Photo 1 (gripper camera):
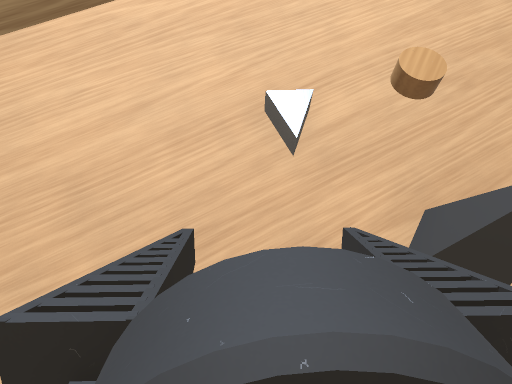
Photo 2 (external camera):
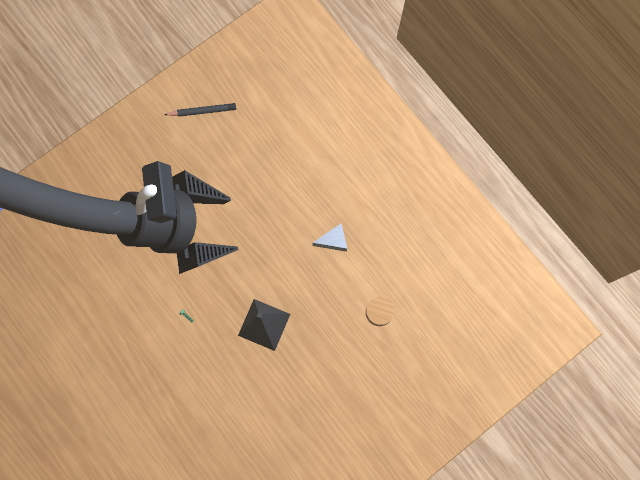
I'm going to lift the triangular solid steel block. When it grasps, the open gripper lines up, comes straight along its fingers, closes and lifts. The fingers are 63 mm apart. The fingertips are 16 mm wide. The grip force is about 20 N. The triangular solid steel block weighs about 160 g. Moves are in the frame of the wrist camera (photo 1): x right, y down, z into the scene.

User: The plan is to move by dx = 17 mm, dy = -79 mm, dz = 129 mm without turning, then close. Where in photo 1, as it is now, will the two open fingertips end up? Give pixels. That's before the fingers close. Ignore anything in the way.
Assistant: (244, 118) and (326, 119)

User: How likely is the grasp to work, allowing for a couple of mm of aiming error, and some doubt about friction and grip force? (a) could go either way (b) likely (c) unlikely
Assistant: b

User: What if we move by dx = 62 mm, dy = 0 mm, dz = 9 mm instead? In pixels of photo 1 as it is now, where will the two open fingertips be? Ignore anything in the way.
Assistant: (336, 242) and (474, 241)

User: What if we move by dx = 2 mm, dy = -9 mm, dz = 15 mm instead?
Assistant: (203, 222) and (338, 221)

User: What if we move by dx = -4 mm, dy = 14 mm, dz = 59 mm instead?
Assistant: (204, 254) and (312, 253)

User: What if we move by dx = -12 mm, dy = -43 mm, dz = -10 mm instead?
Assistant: (159, 142) and (316, 141)

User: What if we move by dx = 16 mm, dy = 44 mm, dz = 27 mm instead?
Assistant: (236, 325) and (362, 324)

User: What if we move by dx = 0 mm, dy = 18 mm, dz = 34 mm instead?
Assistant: (205, 271) and (326, 270)

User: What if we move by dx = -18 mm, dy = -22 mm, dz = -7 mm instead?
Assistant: (147, 194) and (301, 193)
